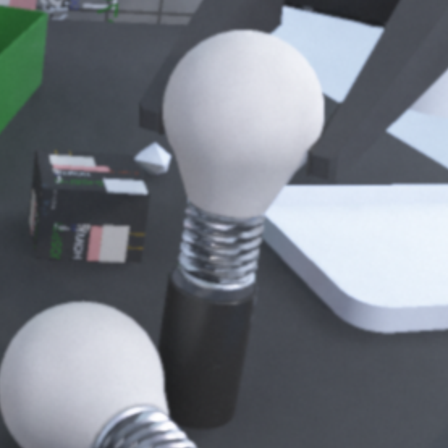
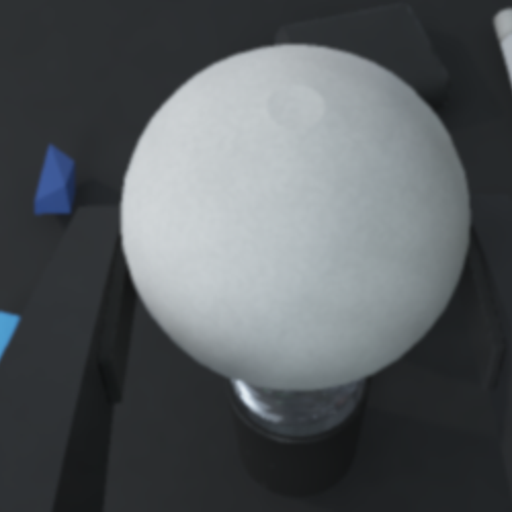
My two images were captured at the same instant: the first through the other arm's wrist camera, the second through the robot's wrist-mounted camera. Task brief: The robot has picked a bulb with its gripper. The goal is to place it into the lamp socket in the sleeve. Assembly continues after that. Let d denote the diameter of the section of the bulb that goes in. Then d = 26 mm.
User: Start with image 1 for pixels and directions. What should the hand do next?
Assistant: It's lined up and straight, so guide it straight in.
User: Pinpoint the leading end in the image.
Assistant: [215, 274]
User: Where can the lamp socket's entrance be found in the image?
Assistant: [213, 281]
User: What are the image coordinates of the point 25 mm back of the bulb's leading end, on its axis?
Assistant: [227, 203]
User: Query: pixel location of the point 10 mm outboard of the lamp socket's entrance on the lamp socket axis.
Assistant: [217, 253]
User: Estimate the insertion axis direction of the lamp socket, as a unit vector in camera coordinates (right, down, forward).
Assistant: [-0.13, 0.94, 0.32]
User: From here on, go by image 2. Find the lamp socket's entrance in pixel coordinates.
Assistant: [297, 374]
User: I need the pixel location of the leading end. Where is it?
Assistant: [295, 368]
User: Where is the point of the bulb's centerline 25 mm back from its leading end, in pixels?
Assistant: [295, 314]
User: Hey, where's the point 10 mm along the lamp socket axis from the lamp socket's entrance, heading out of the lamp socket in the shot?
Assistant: [297, 354]
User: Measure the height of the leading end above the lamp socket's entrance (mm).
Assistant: 2.8
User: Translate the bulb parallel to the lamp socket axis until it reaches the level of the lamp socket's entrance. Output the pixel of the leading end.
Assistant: [295, 374]
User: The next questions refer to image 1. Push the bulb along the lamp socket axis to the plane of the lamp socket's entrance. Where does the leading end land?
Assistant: [214, 281]
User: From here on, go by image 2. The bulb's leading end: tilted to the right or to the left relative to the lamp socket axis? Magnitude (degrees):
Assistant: 0 degrees
